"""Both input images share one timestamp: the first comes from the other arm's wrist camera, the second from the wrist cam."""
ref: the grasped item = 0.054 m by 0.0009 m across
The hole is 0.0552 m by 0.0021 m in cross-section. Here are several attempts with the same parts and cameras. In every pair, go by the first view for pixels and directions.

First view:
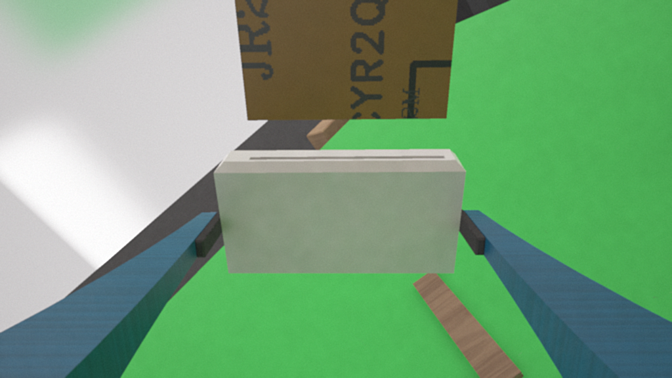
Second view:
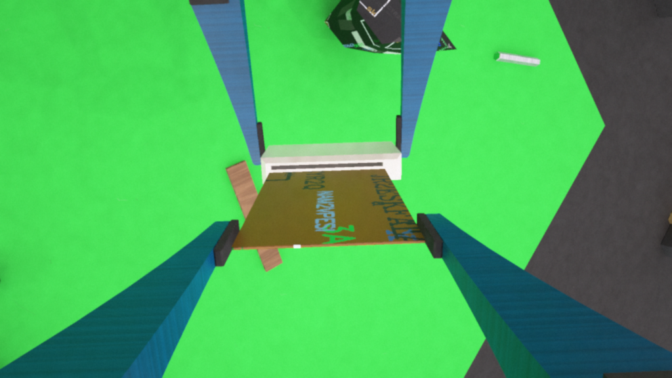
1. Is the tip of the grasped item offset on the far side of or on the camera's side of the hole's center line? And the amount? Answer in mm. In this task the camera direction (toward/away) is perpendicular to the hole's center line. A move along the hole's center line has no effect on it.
0.0 mm
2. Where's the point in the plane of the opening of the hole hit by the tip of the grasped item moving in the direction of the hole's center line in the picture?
(346, 157)
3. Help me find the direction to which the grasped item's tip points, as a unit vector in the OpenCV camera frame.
[0.02, 0.90, 0.43]

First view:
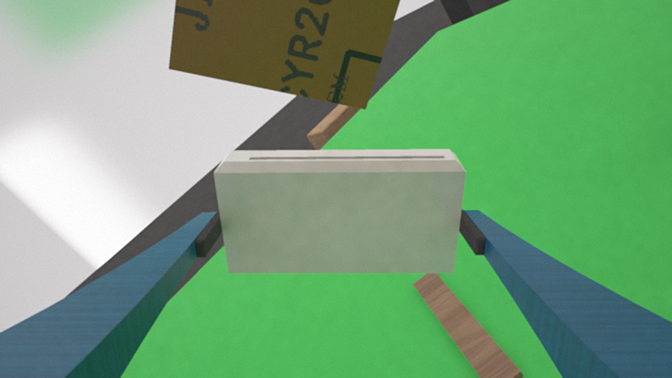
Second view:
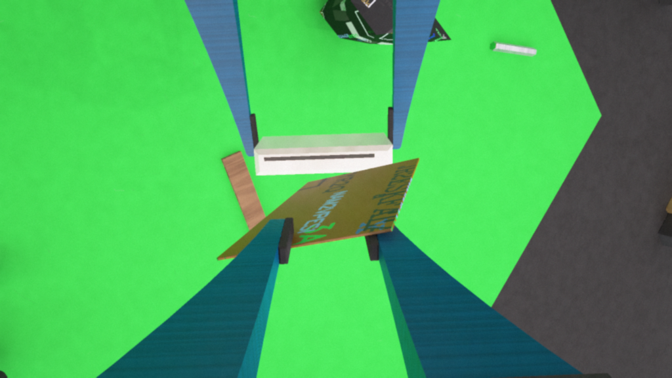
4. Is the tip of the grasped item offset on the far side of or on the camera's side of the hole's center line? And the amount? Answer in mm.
far side, 4.4 mm
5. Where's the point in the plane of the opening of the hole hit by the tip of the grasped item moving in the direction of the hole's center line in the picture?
(279, 154)
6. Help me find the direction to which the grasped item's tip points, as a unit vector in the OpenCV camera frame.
[-0.27, 0.86, 0.44]

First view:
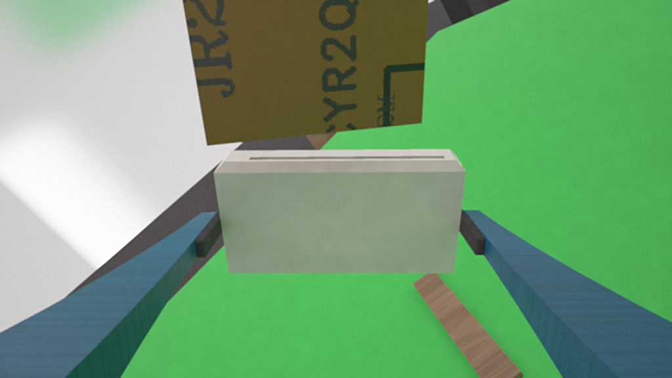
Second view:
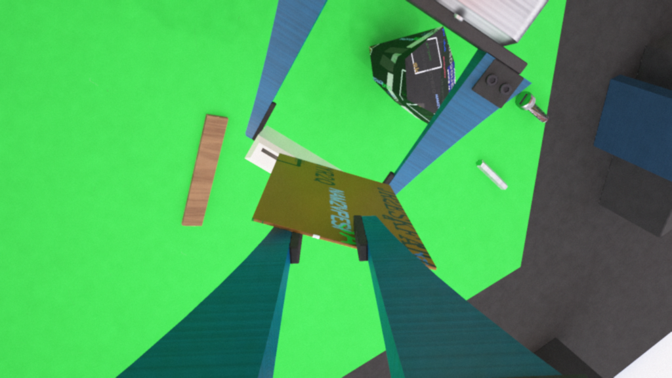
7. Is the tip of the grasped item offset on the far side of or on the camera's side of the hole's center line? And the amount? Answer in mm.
camera's side, 11.8 mm
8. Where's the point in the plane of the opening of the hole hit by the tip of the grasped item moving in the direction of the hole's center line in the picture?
(320, 174)
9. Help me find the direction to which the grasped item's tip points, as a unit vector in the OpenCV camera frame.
[0.03, 0.90, 0.43]
